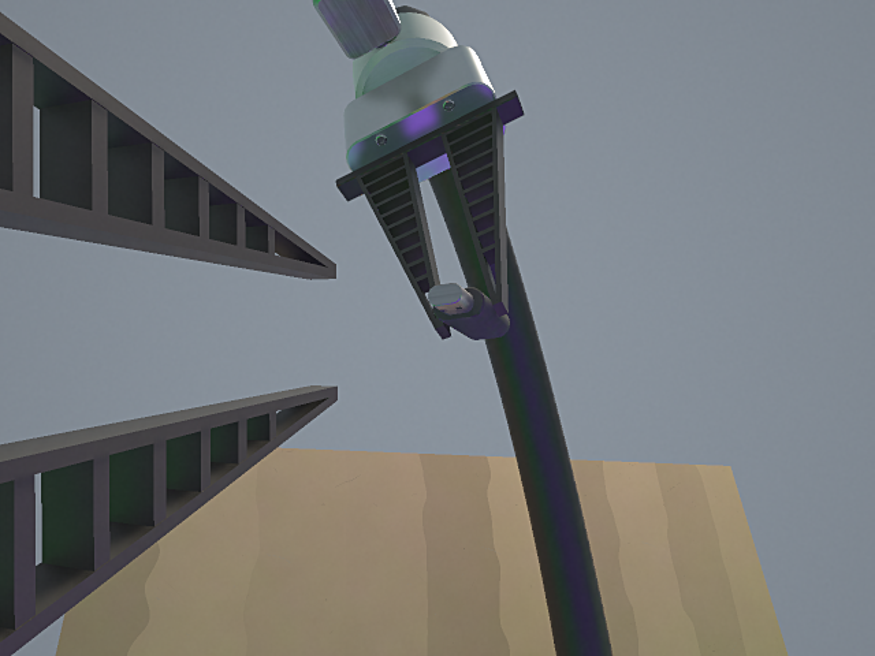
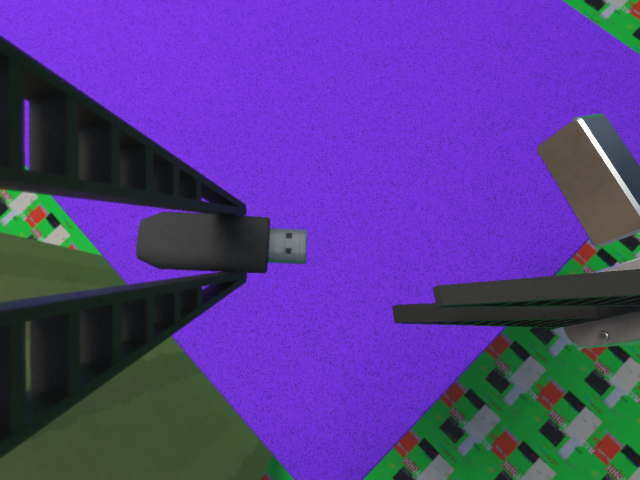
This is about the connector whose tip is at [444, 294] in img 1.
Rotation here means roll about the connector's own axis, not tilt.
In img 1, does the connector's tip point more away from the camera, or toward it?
Toward
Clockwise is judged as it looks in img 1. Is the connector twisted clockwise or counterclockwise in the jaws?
Clockwise
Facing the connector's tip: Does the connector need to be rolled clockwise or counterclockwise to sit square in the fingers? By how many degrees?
16° counterclockwise
